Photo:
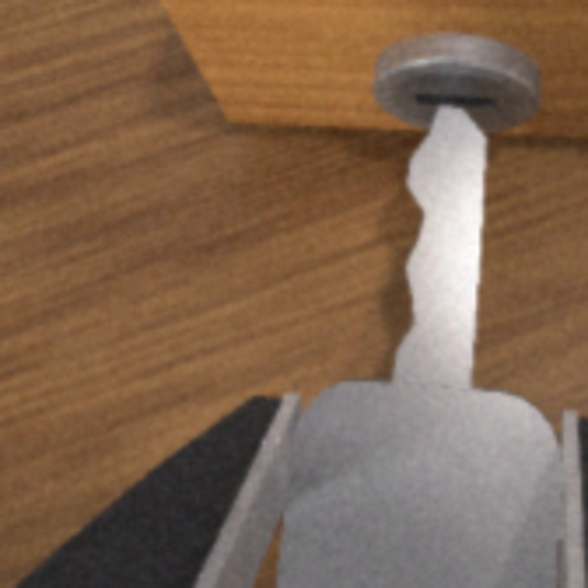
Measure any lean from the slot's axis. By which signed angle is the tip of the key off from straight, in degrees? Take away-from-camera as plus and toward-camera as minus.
-19°
